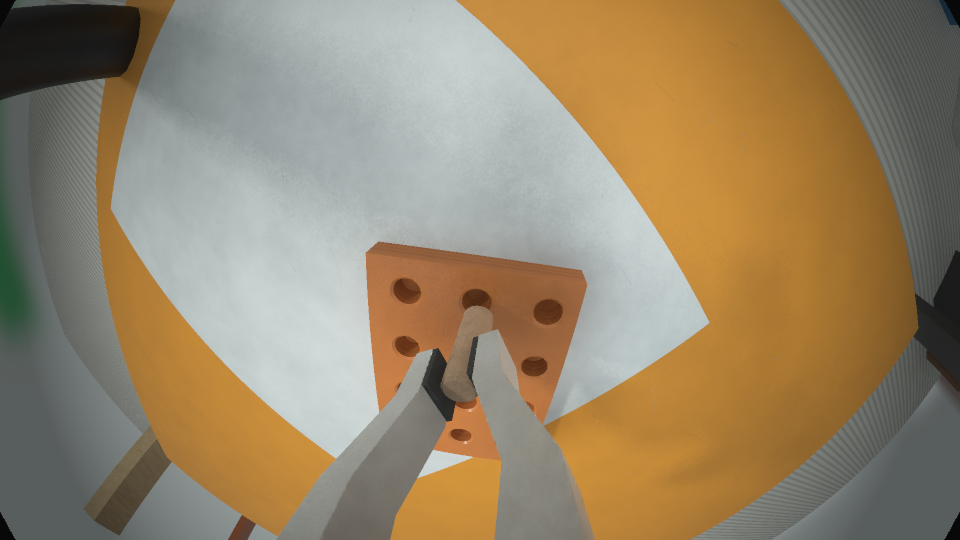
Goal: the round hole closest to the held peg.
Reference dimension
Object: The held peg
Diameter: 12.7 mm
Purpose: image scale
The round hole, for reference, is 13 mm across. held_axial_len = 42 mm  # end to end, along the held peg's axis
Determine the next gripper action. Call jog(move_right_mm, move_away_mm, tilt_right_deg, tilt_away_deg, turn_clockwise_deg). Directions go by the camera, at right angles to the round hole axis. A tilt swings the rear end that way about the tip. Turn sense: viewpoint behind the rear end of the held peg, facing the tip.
jog(-2.3, -2.5, 2, -4, 0)
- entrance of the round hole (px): [476, 303]
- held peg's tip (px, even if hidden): [478, 316]
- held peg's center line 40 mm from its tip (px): [460, 387]
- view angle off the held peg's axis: 37 degrees
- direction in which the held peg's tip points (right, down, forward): [0.15, -0.46, 0.88]
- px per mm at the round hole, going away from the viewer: 2.0
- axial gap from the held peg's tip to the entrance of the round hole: 6.0 mm
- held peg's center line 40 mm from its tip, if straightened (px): [464, 382]
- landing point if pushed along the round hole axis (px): [480, 309]
